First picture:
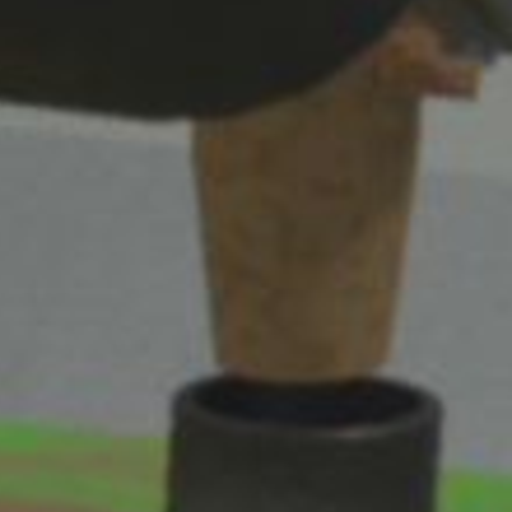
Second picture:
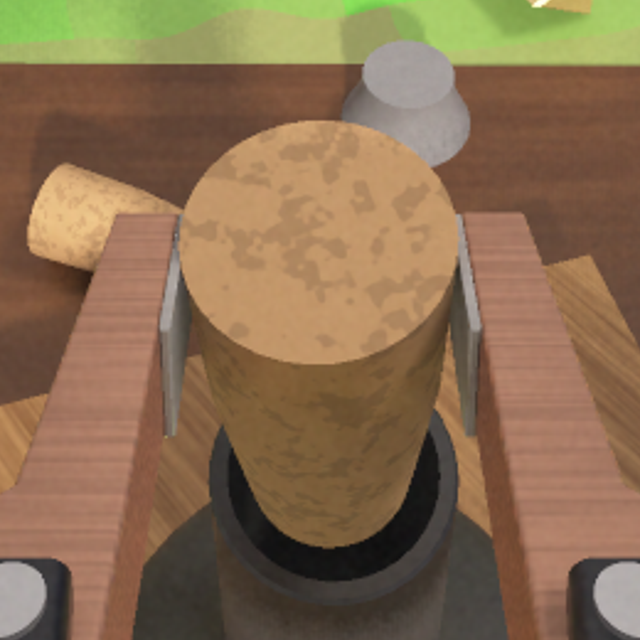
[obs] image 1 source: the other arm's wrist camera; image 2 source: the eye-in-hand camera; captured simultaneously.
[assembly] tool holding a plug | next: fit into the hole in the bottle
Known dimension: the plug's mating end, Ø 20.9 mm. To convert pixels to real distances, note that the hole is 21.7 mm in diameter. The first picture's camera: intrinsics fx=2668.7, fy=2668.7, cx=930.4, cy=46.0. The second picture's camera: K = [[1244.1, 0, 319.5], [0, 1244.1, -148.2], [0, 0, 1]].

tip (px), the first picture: (302, 359)
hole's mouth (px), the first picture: (309, 398)
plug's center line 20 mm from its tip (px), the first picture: (306, 152)
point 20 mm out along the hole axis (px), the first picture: (322, 192)
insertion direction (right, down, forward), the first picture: [-0.09, 0.99, 0.10]
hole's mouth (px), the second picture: (333, 468)
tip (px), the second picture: (330, 460)
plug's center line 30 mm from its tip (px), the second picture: (321, 294)
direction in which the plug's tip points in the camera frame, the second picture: [0.03, 0.77, 0.63]
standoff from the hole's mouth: 4 mm
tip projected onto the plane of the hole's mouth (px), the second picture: (329, 481)
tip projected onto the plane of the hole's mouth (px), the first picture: (299, 400)
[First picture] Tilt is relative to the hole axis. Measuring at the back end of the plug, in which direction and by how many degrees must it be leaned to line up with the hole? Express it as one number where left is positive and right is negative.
-3°
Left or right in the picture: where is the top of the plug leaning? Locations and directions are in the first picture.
Left
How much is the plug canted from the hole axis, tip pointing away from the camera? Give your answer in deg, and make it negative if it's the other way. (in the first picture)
1
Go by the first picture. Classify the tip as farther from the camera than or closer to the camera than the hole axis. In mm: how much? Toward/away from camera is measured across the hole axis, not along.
closer, 1 mm
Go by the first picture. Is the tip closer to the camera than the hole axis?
yes
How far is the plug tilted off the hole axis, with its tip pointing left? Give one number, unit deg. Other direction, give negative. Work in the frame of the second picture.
-2
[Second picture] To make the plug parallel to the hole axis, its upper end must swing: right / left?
right
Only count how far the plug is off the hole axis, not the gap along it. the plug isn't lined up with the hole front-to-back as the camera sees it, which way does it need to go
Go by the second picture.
back, away from the camera
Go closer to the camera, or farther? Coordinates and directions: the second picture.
Farther.
